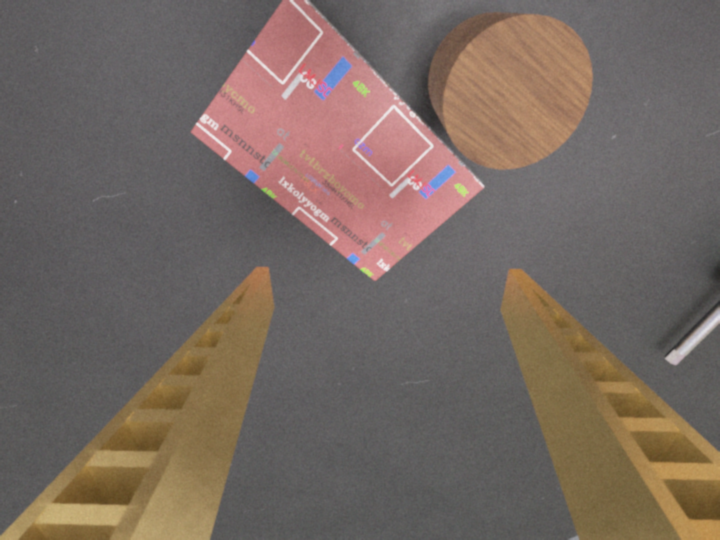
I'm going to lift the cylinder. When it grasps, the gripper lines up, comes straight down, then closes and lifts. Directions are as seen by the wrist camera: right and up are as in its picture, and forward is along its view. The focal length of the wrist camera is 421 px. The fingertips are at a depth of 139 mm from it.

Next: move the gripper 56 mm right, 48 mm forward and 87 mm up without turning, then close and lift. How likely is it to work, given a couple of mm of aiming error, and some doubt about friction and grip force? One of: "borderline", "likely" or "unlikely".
likely

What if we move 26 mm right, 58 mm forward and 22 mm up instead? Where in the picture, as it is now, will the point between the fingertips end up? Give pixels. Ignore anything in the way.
[435, 237]

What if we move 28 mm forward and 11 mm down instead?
[382, 314]

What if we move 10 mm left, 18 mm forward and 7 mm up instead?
[357, 268]

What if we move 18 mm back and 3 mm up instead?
[391, 282]
